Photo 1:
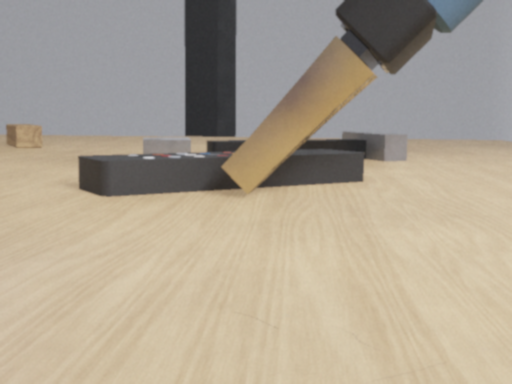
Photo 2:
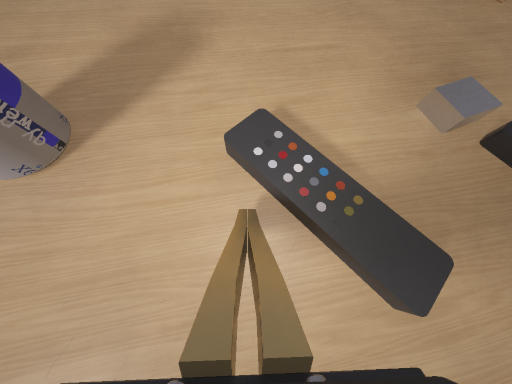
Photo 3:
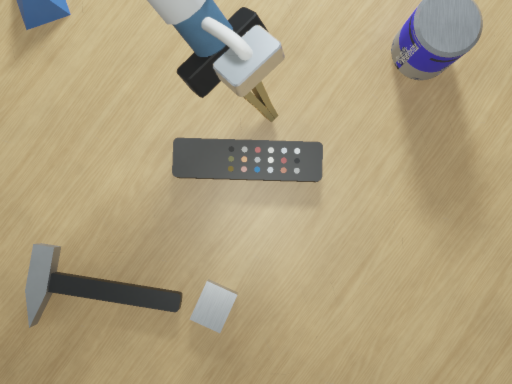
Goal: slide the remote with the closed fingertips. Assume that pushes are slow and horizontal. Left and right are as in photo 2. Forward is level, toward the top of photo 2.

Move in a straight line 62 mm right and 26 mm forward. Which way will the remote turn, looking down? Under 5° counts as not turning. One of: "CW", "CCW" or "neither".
CW
